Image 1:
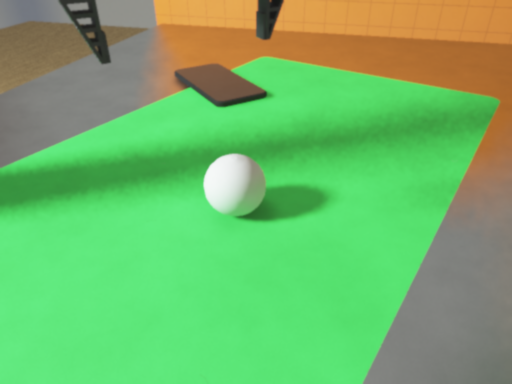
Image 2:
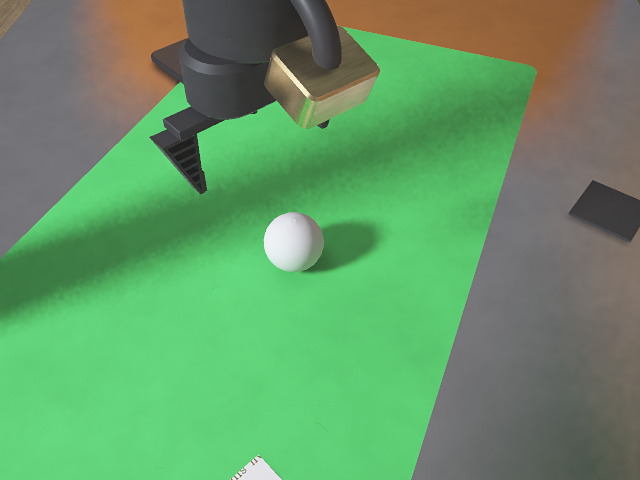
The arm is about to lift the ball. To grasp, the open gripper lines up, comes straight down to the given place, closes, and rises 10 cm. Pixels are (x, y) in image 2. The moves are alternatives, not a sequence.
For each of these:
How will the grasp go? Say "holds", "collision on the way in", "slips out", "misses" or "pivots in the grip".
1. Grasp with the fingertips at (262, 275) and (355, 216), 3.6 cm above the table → slips out
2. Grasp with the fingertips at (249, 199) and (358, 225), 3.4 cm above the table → slips out
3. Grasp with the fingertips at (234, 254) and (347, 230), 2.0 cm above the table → holds
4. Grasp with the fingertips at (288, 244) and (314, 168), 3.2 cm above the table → collision on the way in
